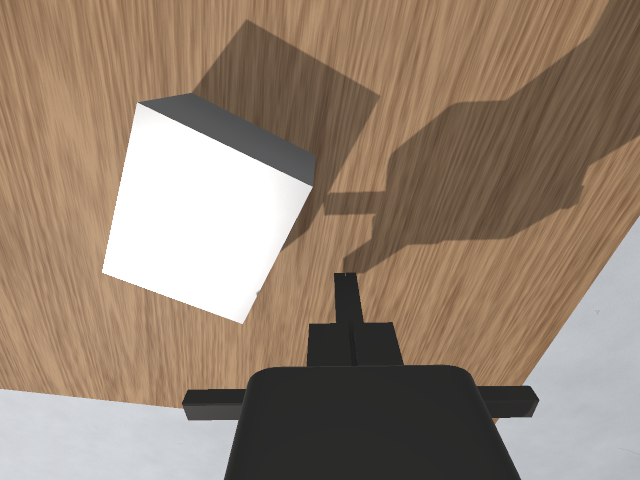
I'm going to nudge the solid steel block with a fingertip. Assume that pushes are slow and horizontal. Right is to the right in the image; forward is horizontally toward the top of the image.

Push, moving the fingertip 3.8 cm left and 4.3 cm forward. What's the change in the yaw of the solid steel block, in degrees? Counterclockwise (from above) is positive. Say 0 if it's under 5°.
12

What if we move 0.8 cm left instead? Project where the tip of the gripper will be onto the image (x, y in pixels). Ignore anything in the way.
[329, 279]

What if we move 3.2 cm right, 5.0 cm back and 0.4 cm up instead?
[396, 353]

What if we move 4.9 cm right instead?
[438, 280]

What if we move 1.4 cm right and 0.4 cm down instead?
[371, 275]

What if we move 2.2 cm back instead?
[343, 311]
